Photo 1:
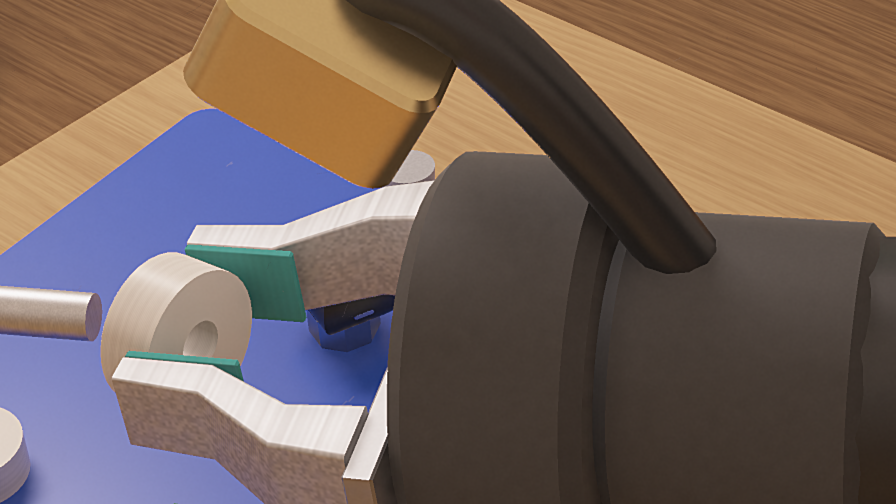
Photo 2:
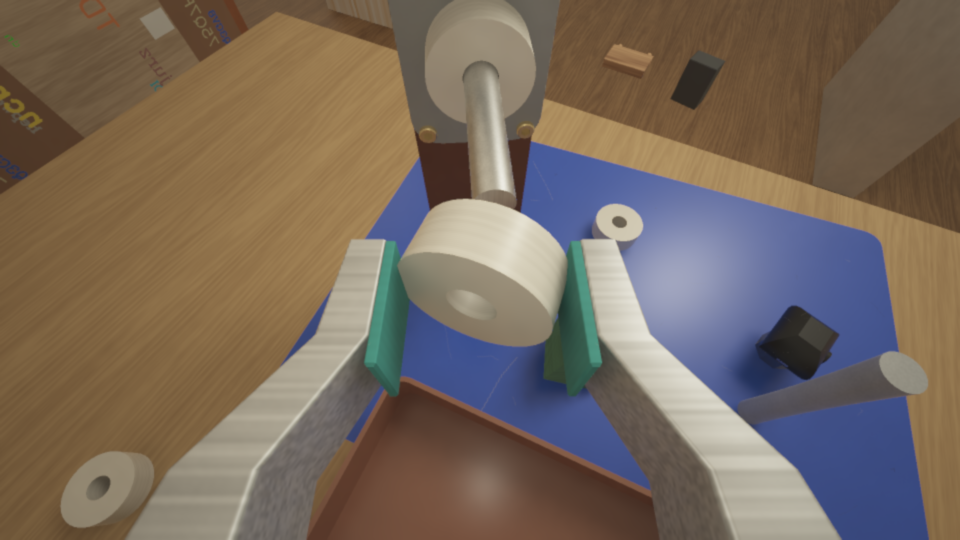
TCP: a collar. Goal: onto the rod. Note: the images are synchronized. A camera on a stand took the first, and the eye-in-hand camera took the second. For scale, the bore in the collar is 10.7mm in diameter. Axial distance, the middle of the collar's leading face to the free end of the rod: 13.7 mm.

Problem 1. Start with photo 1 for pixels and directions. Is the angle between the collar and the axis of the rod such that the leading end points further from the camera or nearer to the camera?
further
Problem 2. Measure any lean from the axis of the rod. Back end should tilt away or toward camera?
away
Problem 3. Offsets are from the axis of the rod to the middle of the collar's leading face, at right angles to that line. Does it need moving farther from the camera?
Yes.
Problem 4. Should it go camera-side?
No.
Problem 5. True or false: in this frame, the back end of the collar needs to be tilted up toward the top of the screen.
True
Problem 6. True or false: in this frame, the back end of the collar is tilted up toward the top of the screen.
False
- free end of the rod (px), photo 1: (93, 317)
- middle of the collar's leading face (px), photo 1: (154, 326)
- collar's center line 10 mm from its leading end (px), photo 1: (190, 341)
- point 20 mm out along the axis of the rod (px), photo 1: (185, 324)
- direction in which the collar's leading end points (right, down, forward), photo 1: [-0.81, -0.28, 0.51]
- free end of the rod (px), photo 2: (494, 204)
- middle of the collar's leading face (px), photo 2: (493, 254)
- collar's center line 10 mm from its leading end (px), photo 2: (476, 293)
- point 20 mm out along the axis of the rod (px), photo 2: (502, 281)
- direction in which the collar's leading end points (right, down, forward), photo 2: [0.35, -0.79, 0.50]
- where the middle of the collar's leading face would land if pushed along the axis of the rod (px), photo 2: (488, 204)
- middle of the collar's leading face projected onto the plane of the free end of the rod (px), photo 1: (91, 321)
